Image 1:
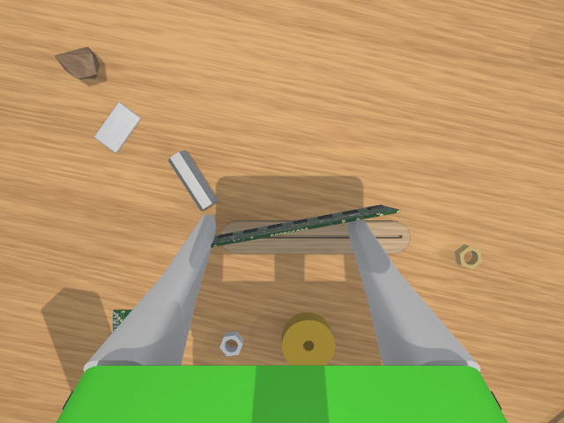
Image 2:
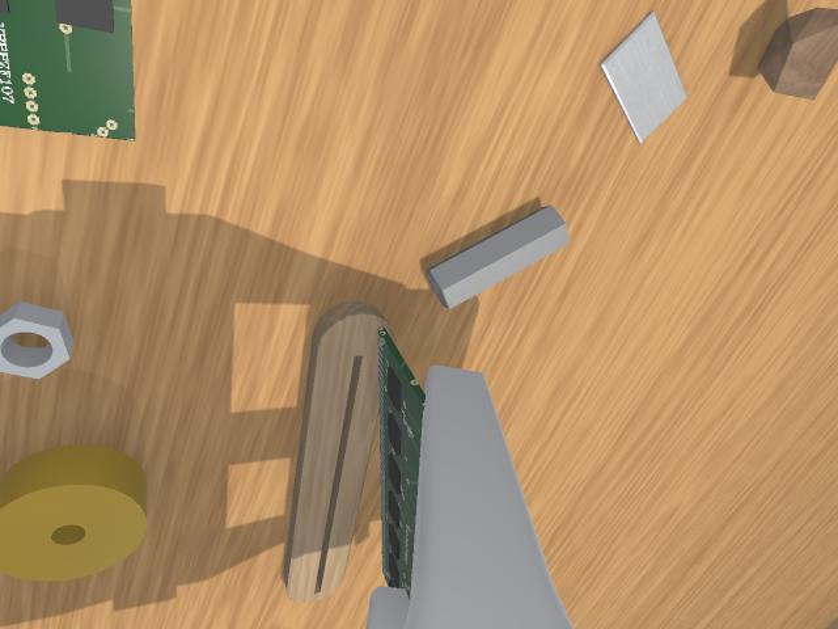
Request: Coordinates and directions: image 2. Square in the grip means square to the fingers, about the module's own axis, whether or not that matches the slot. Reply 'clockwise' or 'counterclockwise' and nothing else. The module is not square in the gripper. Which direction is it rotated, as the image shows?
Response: counterclockwise

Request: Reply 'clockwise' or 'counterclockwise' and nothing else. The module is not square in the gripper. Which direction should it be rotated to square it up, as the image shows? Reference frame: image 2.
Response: clockwise

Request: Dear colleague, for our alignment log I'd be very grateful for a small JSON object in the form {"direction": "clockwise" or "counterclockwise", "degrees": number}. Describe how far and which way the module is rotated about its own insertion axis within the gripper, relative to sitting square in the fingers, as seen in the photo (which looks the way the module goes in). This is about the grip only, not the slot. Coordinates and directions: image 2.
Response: {"direction": "counterclockwise", "degrees": 11}

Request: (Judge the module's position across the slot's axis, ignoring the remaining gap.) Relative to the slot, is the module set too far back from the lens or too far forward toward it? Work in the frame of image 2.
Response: Too far forward toward the lens, 9.2 mm.

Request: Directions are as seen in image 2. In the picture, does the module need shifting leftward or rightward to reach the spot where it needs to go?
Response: It needs shifting leftward.

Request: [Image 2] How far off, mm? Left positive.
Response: -15.0 mm

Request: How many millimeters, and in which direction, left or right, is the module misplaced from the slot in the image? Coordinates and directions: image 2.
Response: 15.0 mm, right

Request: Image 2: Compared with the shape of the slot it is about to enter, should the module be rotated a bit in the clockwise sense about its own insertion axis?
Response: Yes

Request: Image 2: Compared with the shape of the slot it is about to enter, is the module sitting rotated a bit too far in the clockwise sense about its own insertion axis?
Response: No
